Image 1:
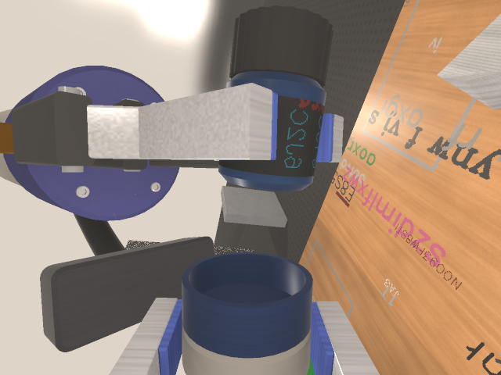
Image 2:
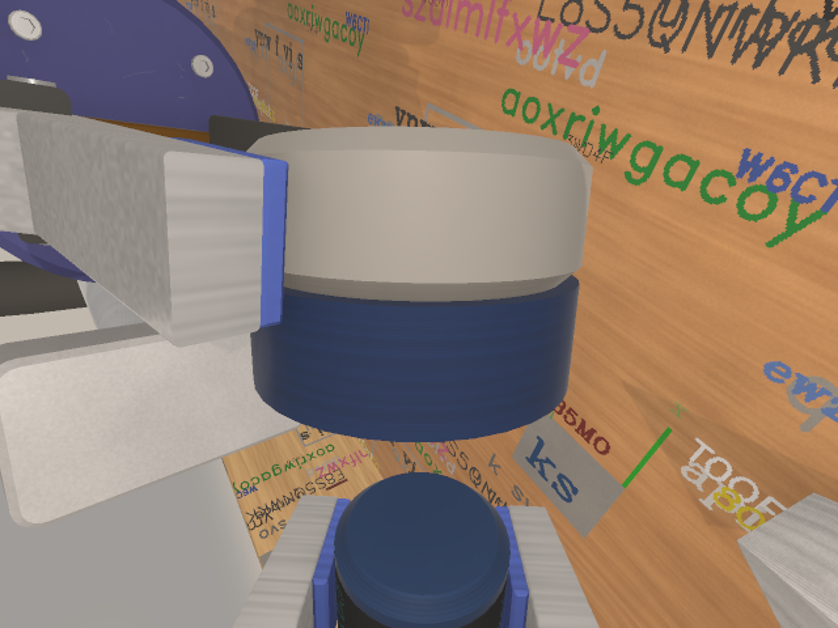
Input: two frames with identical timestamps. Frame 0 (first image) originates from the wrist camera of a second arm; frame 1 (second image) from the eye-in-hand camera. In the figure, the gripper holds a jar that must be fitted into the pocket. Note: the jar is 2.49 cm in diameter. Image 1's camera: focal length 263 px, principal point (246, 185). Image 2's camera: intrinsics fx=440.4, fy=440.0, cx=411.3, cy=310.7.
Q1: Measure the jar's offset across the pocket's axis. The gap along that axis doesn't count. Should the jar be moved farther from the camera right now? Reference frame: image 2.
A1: No

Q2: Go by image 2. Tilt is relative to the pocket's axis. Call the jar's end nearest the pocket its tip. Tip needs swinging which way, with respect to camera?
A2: Away from the camera.
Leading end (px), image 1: (264, 182)
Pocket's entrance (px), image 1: (247, 273)
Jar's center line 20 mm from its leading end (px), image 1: (273, 105)
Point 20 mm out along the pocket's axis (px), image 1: (248, 202)
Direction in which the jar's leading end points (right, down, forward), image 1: [-0.11, 0.98, 0.18]
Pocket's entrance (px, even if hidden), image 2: (410, 363)
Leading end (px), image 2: (422, 523)
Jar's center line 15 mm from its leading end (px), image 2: (419, 597)
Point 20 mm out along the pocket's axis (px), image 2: (407, 507)
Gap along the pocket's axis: 25.5 mm
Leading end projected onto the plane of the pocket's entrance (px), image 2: (427, 353)
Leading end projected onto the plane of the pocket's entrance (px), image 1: (262, 274)
